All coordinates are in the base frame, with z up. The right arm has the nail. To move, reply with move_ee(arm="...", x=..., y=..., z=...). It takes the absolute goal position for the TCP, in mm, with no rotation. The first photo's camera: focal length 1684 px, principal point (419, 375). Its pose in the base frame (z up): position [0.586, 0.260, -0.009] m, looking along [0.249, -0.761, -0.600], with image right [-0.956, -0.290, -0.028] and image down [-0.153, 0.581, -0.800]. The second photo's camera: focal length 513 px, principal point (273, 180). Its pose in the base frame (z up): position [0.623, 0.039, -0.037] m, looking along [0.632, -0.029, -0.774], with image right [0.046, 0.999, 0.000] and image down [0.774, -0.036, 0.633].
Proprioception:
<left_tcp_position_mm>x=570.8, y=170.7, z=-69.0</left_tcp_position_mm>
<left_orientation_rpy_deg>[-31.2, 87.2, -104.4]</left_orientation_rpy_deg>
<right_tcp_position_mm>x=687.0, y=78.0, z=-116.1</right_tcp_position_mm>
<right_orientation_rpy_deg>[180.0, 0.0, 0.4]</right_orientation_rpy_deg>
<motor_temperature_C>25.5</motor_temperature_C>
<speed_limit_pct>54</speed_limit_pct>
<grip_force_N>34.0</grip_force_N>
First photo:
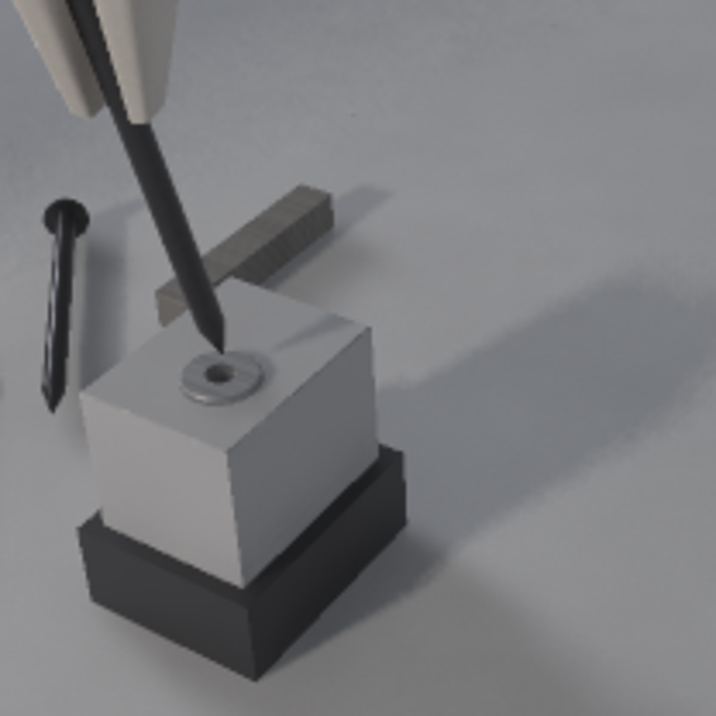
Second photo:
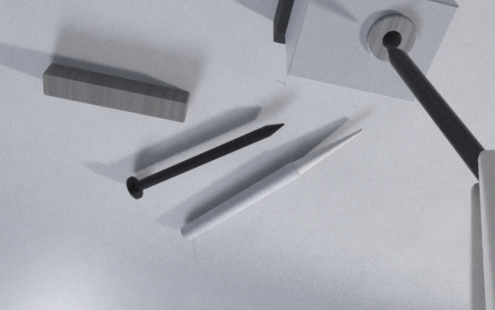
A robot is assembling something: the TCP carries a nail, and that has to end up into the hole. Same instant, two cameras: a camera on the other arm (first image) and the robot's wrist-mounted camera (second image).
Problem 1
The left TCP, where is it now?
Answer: x=570.8, y=170.7, z=-69.0

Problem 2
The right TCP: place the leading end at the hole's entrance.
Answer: move_ee(arm="right", x=687.0, y=79.7, z=-118.9)
